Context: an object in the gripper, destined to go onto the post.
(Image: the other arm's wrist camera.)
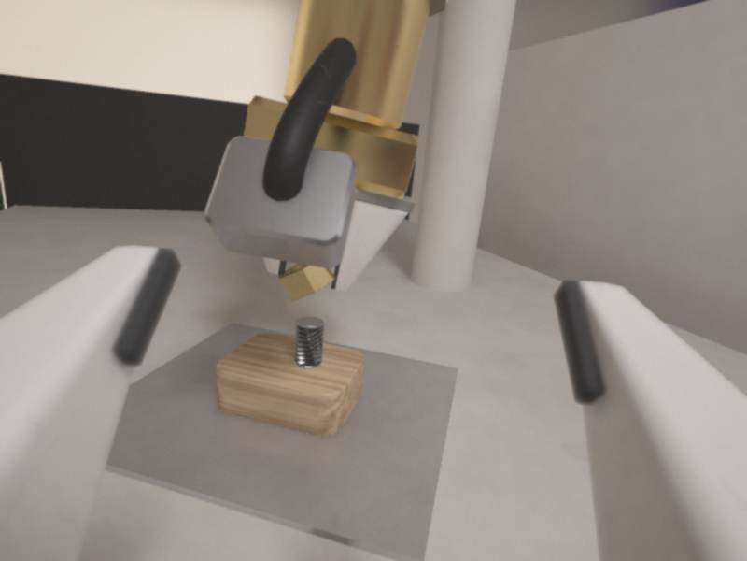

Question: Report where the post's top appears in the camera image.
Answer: [310, 321]
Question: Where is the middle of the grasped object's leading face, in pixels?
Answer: [312, 288]
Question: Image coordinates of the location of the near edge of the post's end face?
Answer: [310, 326]
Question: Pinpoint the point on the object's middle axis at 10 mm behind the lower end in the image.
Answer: [303, 271]
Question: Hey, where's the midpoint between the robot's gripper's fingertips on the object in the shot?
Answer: [307, 281]
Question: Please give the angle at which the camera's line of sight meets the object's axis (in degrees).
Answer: 79°
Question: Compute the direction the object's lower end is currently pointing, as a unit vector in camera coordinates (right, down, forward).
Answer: [0.42, 0.88, 0.23]
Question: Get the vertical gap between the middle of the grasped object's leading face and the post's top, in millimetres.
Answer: 19.1 mm
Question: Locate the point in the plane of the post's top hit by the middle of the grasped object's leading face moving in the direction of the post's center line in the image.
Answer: [310, 321]
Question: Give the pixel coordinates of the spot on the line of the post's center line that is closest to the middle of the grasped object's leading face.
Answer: [312, 288]
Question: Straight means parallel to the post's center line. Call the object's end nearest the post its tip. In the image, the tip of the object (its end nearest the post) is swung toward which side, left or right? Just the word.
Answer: right
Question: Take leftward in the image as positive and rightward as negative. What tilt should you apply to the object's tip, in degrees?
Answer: 30°
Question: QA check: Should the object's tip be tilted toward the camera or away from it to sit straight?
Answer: The tip should be tilted 5° away from the camera.
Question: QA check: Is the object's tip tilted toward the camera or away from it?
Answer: The tip is tilted 5° toward the camera.
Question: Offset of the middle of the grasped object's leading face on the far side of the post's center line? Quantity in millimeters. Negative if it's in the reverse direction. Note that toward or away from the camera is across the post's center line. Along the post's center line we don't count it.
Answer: -0.3
